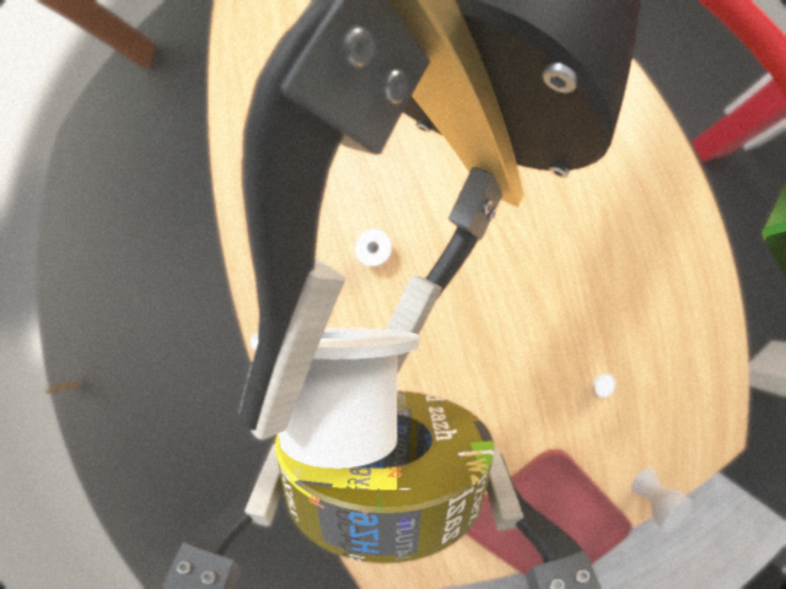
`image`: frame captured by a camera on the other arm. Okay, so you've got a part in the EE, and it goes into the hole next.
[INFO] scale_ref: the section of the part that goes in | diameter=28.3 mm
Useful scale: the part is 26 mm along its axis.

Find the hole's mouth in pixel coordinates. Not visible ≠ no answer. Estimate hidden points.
[379, 436]
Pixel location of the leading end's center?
[338, 438]
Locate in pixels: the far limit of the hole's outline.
[376, 412]
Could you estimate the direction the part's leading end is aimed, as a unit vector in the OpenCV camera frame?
[-0.01, 1.00, -0.03]
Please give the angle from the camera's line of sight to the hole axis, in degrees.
57
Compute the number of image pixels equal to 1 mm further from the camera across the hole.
1.7
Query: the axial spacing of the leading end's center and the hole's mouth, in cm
1.13
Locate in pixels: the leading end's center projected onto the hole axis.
[379, 405]
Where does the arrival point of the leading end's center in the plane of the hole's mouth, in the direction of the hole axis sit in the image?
[341, 472]
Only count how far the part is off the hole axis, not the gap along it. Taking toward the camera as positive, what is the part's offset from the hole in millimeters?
17.8 mm
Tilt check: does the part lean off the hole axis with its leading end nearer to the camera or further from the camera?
nearer
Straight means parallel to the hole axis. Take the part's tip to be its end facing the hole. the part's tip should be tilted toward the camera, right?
no
